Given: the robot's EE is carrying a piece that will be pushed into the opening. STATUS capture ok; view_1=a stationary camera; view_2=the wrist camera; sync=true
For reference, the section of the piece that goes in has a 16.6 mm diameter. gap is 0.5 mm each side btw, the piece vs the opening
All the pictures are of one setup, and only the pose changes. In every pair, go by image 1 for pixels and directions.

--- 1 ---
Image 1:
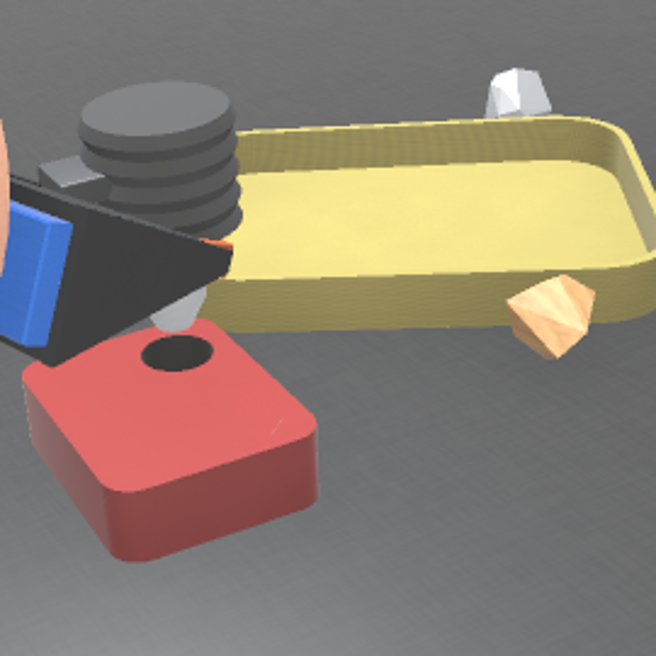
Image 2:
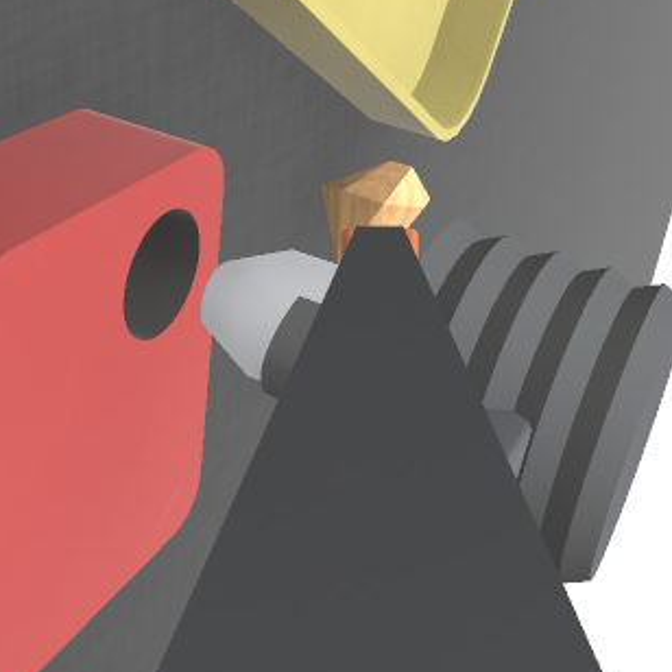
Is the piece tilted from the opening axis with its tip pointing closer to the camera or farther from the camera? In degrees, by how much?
0°

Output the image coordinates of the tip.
(174, 323)

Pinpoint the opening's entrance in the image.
(177, 352)

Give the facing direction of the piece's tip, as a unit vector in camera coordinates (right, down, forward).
[0.11, 0.87, 0.48]

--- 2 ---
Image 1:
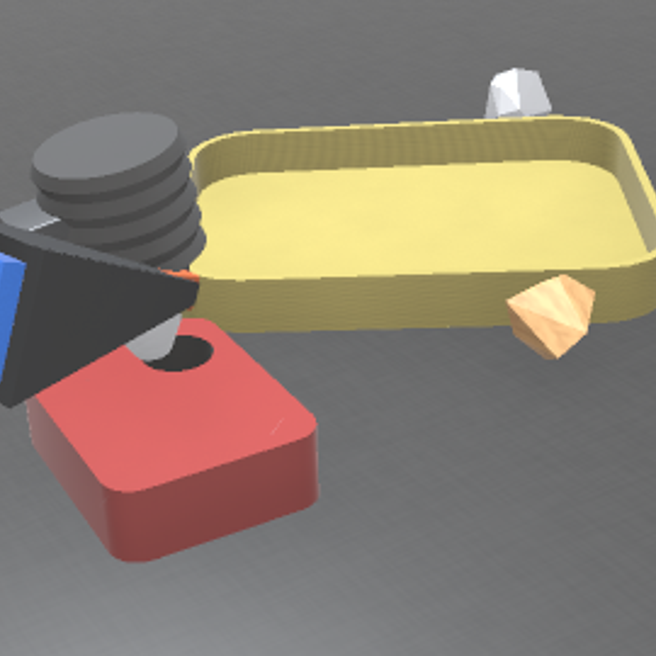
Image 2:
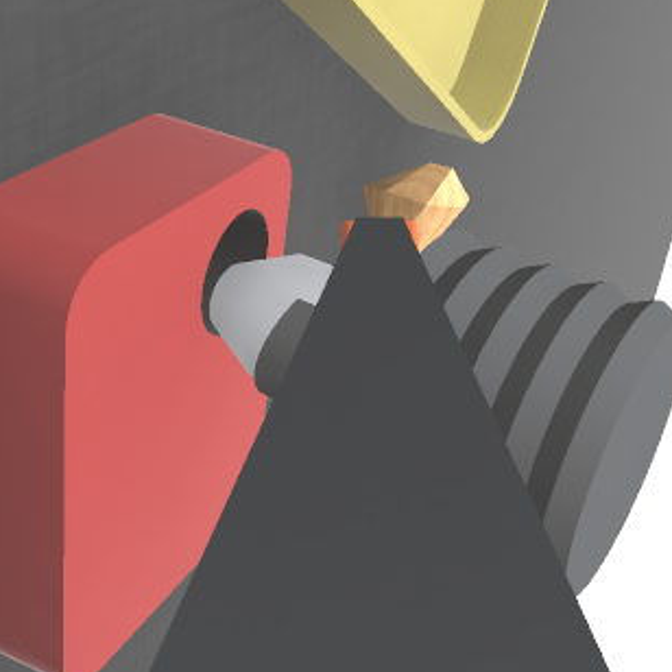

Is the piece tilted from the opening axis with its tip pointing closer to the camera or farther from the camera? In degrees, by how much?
2° farther

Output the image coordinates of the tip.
(153, 350)

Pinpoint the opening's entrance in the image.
(177, 352)

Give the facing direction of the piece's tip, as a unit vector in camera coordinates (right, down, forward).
[0.22, 0.84, 0.50]
